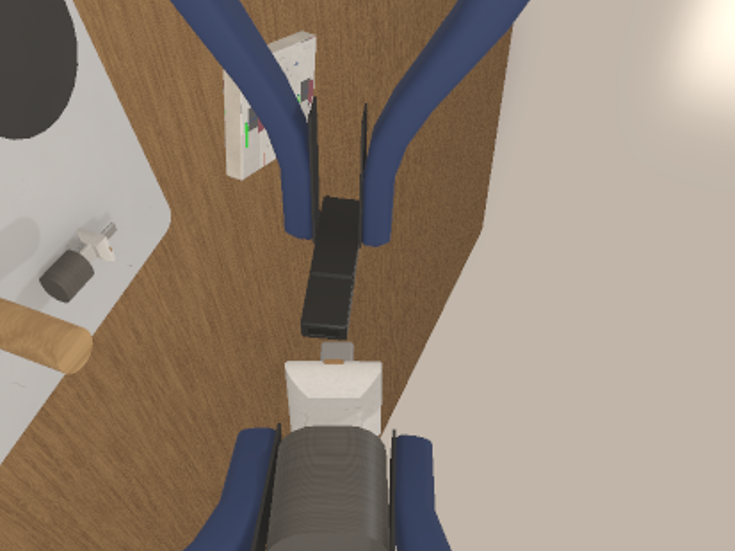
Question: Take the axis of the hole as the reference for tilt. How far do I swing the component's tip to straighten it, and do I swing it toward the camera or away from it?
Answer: 15°, toward the camera

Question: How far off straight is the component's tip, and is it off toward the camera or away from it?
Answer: 15°, away from the camera

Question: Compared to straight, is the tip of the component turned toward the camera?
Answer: No

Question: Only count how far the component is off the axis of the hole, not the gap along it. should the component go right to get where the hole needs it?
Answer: no

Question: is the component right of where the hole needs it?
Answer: yes

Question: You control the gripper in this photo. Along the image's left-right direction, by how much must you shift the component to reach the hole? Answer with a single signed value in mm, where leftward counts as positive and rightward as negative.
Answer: +3.2 mm

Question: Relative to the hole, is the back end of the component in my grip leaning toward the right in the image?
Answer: Yes
